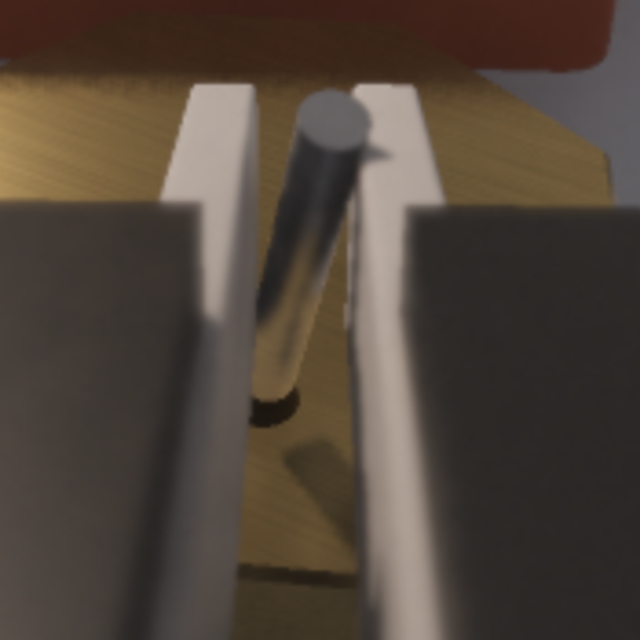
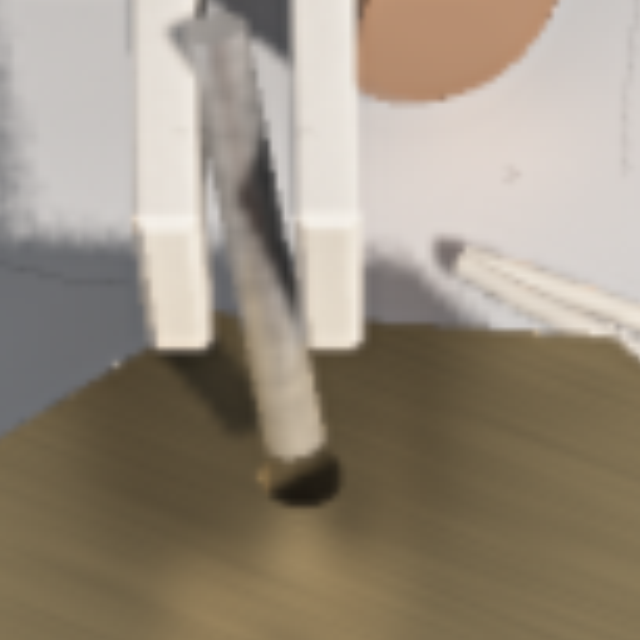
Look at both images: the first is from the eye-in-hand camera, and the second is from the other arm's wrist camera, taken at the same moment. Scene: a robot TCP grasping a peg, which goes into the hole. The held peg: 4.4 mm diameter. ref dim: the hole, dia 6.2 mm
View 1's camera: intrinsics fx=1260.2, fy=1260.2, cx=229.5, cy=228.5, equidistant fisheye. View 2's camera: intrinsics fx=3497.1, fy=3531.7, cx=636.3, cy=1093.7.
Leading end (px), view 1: (267, 376)
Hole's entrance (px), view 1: (262, 399)
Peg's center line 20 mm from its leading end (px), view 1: (303, 240)
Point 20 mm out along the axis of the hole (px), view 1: (259, 211)
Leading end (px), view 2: (294, 441)
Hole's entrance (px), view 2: (302, 476)
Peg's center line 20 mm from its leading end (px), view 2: (248, 200)
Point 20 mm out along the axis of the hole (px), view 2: (294, 284)
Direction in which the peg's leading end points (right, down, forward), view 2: [0.10, 0.73, 0.68]
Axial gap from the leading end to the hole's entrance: 3.3 mm
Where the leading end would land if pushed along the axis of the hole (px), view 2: (296, 471)
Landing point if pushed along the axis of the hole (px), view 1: (268, 403)
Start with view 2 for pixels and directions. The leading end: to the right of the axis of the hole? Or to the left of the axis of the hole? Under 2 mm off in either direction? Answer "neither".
neither
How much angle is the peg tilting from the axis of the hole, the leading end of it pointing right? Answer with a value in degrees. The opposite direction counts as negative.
7
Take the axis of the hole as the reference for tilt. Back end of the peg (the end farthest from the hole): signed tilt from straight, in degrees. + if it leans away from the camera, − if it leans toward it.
16°
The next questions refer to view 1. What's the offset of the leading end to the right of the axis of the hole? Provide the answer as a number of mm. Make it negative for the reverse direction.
0.5
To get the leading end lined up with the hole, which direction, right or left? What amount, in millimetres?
0.5 mm left
